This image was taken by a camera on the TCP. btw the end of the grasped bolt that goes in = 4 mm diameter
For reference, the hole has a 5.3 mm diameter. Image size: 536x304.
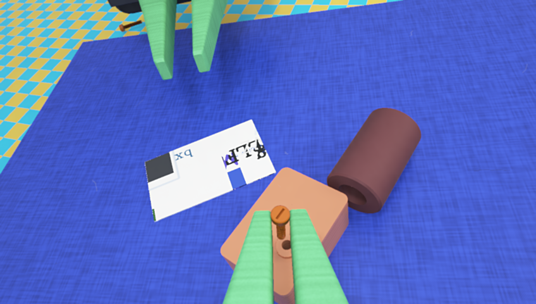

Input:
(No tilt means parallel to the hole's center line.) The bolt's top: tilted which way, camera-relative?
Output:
Toward the camera.
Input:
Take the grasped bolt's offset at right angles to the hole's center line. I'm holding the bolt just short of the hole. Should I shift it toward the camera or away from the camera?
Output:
I should shift it away from the camera.
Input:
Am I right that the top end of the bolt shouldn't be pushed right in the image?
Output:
Yes
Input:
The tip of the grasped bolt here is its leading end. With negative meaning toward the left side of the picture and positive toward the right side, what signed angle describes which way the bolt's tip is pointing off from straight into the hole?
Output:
-6°
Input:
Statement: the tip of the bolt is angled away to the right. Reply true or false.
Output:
false
